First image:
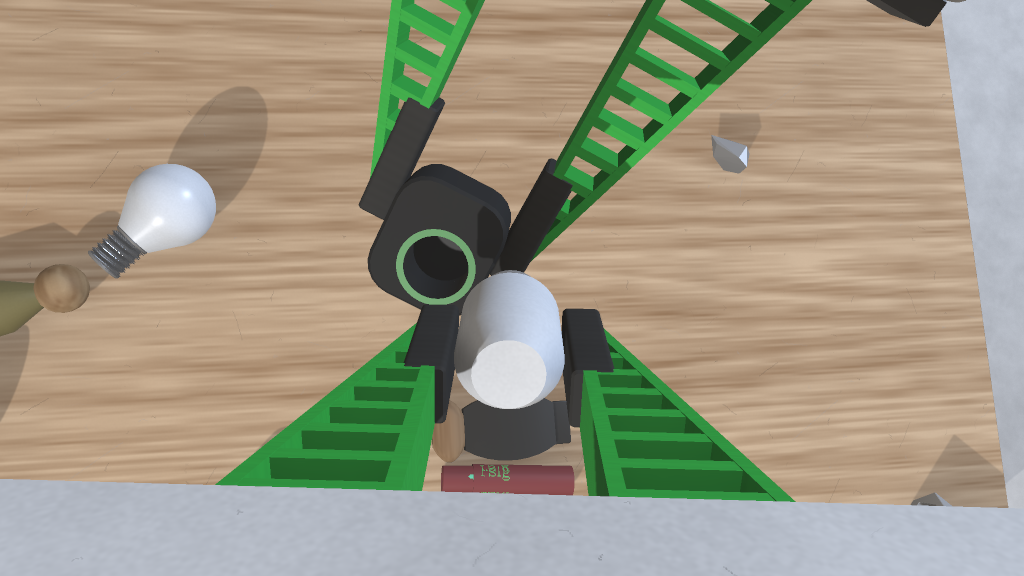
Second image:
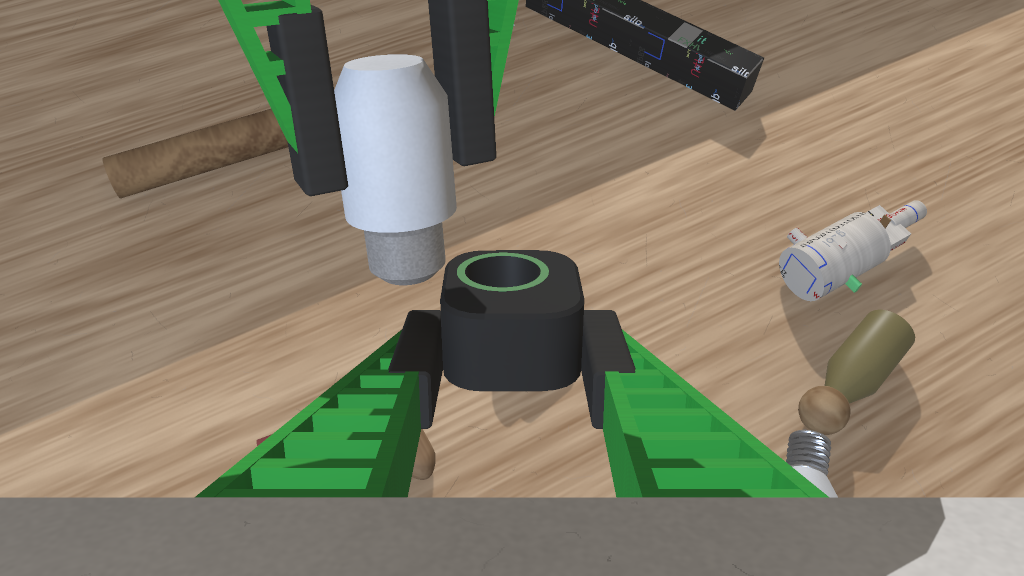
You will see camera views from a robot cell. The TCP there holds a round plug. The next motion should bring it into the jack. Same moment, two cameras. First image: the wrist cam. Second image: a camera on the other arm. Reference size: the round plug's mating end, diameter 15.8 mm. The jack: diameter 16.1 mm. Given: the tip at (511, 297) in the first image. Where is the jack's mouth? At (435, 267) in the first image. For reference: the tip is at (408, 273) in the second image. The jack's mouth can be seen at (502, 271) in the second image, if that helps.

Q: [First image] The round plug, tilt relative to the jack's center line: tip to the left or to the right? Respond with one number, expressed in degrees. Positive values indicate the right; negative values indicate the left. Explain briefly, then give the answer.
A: Tip at (511, 297)
30 mm back along its center line: (509, 347)
If it were straight, that would be at (502, 347)
The difference has a component of 7.2 px to the right
At about 4.8 px/mm, that's 7.2 / 4.8 = 1.5 mm
Its back end leans asin(1.5 / 30) = 3° that way, so its tip points to the left
=> -3
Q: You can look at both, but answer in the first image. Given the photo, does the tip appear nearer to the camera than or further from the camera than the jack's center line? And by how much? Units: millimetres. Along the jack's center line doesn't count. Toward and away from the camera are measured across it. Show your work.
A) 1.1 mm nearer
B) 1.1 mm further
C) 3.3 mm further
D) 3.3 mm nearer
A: The first image: tip at (511, 297), jack at (435, 267)
The second image: tip at (408, 273), jack at (502, 271)
Let g be the gap along the axis, d the offset away from the first image's camera, and s the offset to the right in the first image
s ≈ 19.7 mm
In the first image it looks -1.6 mm out along the axis: 0.34 g + 0.93 d - 0.14 s = -1.6
In the second image it looks -0.4 mm out along the axis: 0.91 g + 0.41 d - 0.06 s = -0.4
Solving: g = 0.4 mm, d = 1.1 mm
=> B
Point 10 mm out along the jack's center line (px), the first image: (429, 281)
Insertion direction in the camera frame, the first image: [0.06, -0.33, 0.94]
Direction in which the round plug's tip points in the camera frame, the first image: [0.01, -0.33, 0.94]
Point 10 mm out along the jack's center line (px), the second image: (502, 226)
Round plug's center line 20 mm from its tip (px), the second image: (398, 182)
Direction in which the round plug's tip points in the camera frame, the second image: [0.05, 0.89, 0.46]
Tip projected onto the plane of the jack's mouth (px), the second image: (408, 275)
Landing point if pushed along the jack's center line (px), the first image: (511, 297)
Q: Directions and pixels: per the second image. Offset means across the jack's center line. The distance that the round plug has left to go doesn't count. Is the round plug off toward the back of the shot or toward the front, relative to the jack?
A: Toward the front
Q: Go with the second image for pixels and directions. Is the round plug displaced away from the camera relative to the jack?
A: No
